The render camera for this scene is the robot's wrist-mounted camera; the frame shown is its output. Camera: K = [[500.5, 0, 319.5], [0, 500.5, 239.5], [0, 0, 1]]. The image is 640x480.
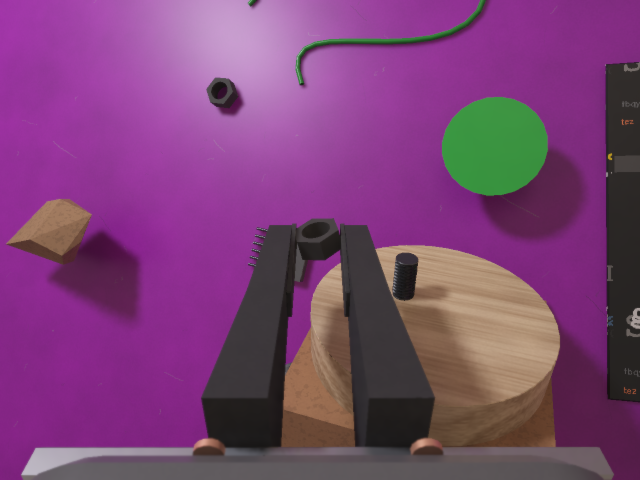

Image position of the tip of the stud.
(407, 258)
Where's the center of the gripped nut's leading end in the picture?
(320, 248)
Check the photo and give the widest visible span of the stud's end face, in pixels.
23 px
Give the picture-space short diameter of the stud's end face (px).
12 px
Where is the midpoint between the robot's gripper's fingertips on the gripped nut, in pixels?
(318, 234)
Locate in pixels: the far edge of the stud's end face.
(406, 252)
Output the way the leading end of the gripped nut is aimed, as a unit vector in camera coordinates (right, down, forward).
[0.23, 0.82, 0.52]
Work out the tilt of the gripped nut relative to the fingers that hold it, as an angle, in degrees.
89.3°
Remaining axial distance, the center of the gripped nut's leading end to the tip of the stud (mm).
11.5 mm
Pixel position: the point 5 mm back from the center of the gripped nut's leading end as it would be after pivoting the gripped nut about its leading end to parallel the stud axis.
(320, 234)
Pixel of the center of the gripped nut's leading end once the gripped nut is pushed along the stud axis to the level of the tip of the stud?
(320, 278)
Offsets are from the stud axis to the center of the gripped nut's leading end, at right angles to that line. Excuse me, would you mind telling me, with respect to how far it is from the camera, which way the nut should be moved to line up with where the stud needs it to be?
Farther from the camera
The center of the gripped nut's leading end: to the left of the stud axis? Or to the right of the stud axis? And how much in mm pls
left, 27.9 mm
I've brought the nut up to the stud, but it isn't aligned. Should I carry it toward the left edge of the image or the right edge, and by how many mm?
The right edge, 27.9 mm
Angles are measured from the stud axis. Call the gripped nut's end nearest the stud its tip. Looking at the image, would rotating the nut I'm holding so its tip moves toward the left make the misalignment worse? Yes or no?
No
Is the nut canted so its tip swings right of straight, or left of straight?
Right
